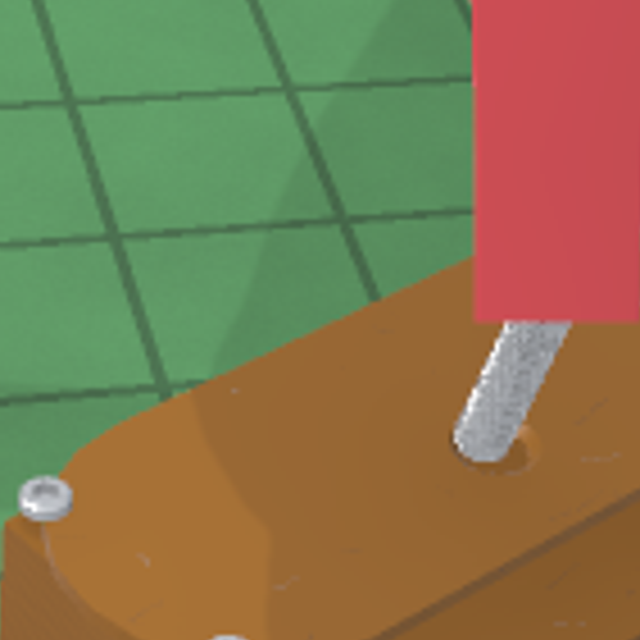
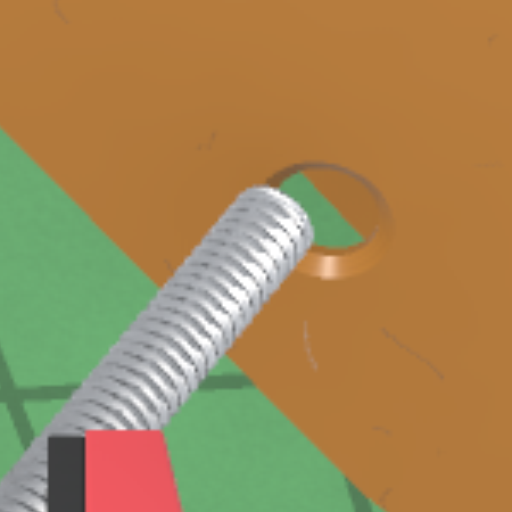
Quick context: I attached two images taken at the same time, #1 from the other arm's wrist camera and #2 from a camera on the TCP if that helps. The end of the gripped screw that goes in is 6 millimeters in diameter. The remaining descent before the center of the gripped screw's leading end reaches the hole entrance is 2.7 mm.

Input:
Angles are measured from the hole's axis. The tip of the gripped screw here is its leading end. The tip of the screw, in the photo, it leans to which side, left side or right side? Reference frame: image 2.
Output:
right
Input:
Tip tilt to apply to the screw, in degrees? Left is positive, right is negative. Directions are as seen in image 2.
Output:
+16°
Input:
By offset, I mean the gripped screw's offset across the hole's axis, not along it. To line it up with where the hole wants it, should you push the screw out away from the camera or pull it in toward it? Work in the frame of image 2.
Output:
Push out
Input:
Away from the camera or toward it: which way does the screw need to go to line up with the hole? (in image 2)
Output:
away
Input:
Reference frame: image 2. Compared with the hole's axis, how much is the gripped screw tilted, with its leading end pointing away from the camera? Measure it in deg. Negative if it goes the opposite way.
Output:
-12
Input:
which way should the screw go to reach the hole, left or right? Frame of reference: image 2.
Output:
right
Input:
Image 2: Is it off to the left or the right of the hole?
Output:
left
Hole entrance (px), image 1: x=495, y=444
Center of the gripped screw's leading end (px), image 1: x=481, y=439
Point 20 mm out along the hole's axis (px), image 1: x=519, y=292
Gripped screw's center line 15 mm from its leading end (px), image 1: x=518, y=363
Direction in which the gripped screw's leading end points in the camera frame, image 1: [-0.29, 0.54, 0.79]
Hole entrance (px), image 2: x=323, y=221
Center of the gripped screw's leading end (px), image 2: x=277, y=218
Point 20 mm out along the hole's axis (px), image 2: x=260, y=410
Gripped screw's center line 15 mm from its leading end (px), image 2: x=158, y=363
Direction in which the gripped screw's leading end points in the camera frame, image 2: [0.55, -0.68, 0.49]
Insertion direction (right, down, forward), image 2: [0.26, -0.67, 0.69]
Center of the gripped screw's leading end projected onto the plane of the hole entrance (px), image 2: x=286, y=194
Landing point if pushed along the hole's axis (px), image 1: x=478, y=459
